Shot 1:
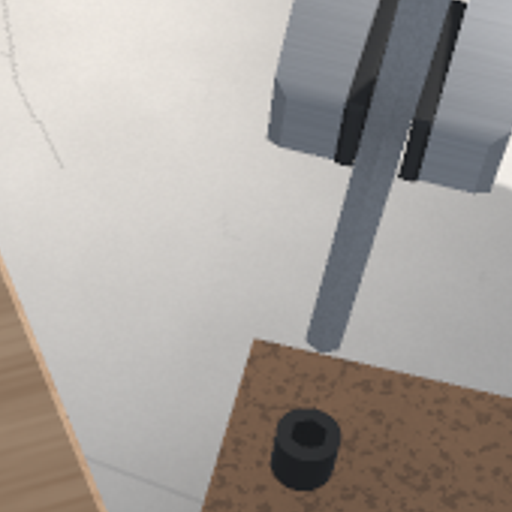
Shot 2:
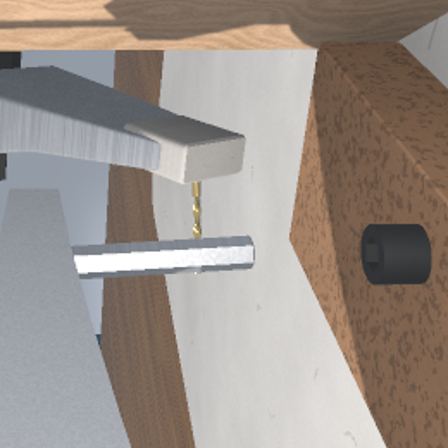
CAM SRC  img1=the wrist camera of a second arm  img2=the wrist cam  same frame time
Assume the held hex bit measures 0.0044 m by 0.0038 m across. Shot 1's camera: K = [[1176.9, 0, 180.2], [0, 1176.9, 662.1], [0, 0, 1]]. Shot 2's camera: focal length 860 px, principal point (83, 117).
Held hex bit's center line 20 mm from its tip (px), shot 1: (367, 192)
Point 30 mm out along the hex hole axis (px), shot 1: (352, 242)
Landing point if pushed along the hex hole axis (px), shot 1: (303, 432)
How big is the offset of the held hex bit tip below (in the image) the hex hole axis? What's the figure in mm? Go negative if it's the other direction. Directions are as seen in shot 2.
-0.6
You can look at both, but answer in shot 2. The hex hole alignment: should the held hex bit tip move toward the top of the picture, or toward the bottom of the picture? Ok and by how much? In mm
Down, 0.6 mm
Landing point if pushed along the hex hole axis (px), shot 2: (372, 250)
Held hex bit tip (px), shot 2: (251, 252)
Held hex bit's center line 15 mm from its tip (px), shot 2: (137, 259)
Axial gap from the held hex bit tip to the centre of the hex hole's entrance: 16.1 mm
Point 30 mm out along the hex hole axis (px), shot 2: (146, 258)
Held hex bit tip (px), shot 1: (323, 339)
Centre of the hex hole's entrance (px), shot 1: (308, 434)
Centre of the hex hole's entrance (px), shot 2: (372, 254)
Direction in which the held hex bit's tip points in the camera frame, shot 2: [1.00, -0.05, 0.04]
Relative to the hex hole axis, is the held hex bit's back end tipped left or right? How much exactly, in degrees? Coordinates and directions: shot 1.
Right, 3°
